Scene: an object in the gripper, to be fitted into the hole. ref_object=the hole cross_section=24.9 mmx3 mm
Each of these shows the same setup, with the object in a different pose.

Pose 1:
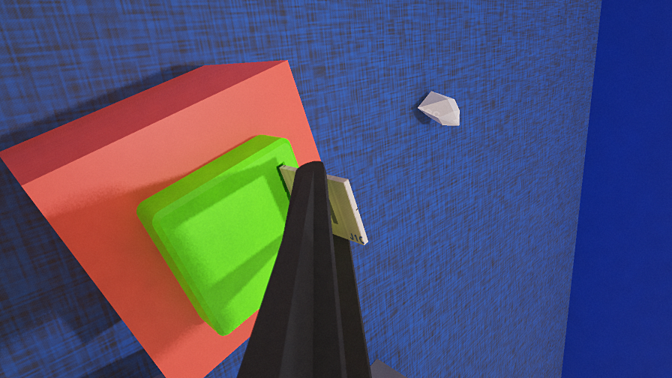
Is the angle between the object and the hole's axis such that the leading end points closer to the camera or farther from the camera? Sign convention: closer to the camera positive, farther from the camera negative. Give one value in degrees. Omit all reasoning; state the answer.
+1
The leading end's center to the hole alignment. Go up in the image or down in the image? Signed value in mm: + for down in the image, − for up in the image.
0
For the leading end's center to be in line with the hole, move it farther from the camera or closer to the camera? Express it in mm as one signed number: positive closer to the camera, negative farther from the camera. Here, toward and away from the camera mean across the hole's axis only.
0
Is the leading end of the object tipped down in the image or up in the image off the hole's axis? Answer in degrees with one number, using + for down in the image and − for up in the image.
+1
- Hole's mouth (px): (291, 195)
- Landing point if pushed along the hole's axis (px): (292, 194)
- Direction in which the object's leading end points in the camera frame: [-0.69, -0.18, 0.70]
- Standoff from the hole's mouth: 0 mm

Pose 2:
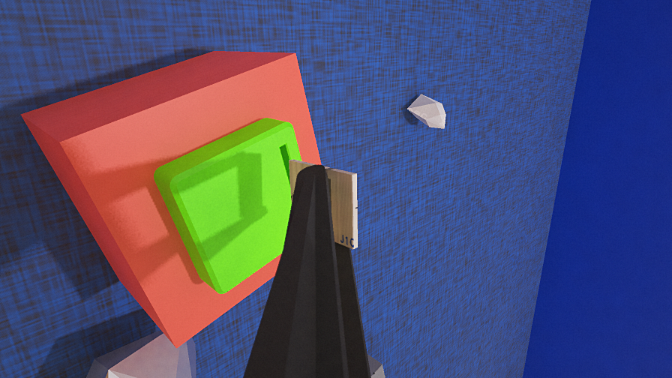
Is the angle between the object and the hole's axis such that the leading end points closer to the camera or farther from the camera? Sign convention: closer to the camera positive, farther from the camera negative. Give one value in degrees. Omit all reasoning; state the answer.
-3
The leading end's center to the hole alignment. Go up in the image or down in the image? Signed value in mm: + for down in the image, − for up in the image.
-6
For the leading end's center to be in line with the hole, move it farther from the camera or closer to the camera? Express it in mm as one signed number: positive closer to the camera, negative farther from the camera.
-9
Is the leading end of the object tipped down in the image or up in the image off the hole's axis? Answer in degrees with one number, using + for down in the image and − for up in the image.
+3
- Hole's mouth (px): (290, 173)
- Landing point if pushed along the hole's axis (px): (267, 182)
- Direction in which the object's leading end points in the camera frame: [-0.67, -0.19, 0.72]
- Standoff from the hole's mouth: 16 mm

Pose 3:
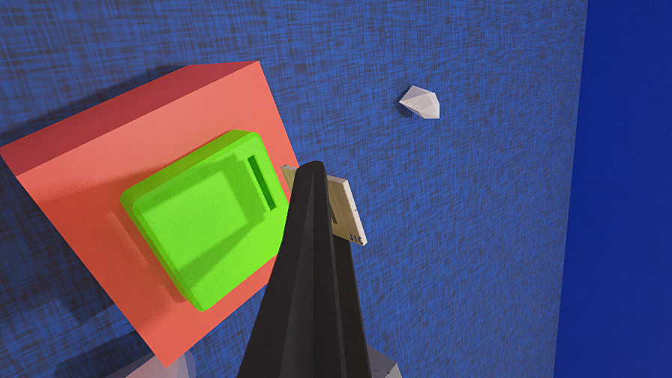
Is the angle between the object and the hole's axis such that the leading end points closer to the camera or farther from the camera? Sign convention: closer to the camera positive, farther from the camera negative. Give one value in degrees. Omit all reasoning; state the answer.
0
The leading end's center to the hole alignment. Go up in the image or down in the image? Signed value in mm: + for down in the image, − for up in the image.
0
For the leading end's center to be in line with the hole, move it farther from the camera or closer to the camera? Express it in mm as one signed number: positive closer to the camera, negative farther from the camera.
0
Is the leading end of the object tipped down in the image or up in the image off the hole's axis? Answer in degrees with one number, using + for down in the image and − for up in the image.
0
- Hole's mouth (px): (263, 184)
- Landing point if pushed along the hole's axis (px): (263, 184)
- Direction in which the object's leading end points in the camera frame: [-0.67, -0.19, 0.72]
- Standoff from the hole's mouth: 20 mm
